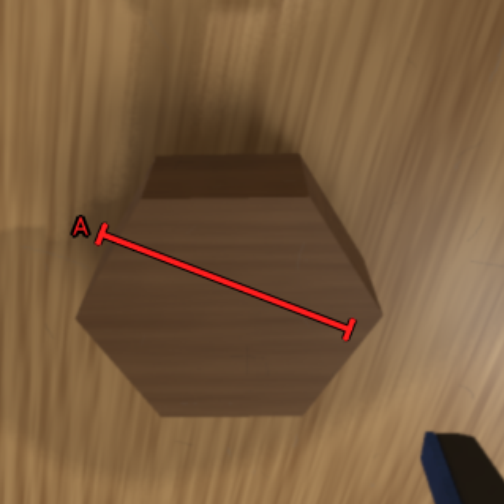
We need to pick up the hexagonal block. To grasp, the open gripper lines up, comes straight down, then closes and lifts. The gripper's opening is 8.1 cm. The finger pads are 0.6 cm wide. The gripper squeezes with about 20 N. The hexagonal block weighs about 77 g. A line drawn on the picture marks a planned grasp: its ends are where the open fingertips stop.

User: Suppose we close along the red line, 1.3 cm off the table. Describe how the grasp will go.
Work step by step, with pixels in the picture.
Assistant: Open fingertips: (101, 234) and (349, 329)
Way in: clear.
The fingers overlap it by 1.5 cm from their tips.
Width at the pads: 7.3 cm
Once gripped, the pads press on it about 5° from head-on.
Weight: about 77 g
Center of mass: (229, 286), 0.0 cm horizontally from the middle of where it's gripped
The pads can hold that.
Answer: It's held firmly, and lifts cleanly.
